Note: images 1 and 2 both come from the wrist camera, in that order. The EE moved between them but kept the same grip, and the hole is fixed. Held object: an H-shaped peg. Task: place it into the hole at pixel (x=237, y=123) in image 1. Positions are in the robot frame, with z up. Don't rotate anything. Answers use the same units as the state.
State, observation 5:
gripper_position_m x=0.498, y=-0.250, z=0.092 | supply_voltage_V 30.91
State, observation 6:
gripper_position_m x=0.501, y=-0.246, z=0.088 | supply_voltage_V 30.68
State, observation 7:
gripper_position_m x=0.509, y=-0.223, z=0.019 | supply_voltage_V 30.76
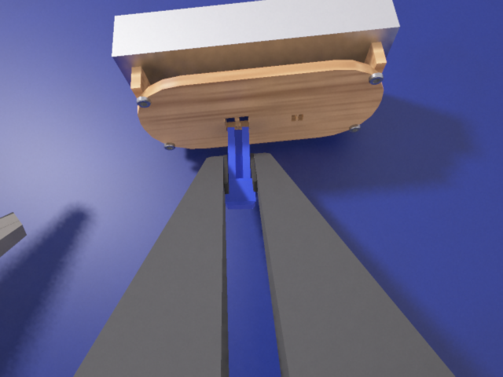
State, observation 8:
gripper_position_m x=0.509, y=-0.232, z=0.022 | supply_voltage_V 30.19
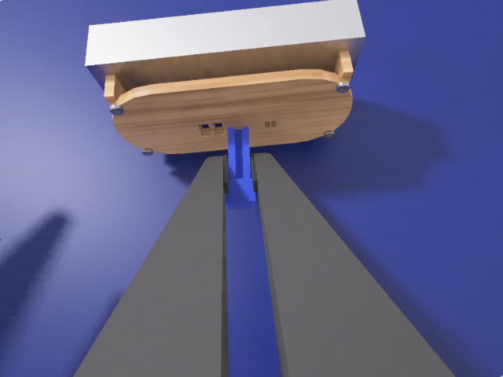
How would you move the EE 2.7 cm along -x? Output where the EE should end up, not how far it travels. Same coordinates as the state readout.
x=0.482, y=-0.232, z=0.022

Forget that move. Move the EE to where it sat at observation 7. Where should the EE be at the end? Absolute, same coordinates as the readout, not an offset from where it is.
x=0.509, y=-0.223, z=0.019
